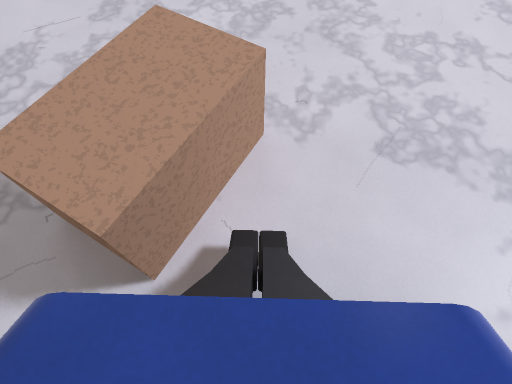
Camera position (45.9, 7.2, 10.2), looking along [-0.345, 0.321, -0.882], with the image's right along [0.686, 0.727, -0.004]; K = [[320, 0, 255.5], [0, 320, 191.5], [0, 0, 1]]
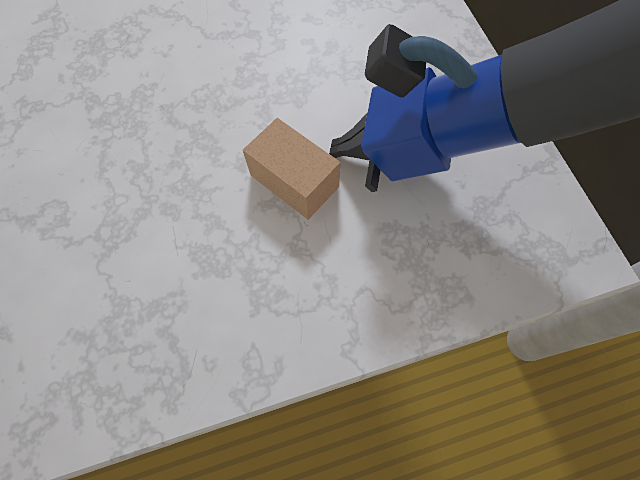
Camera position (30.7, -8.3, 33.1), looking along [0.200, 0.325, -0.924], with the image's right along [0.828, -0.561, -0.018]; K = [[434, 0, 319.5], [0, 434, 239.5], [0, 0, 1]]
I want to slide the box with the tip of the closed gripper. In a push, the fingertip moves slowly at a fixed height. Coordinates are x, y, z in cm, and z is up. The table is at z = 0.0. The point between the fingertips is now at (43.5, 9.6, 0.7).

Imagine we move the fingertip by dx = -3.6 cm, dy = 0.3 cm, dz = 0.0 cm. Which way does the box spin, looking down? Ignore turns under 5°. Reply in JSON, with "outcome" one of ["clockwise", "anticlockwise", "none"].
{"outcome": "anticlockwise"}
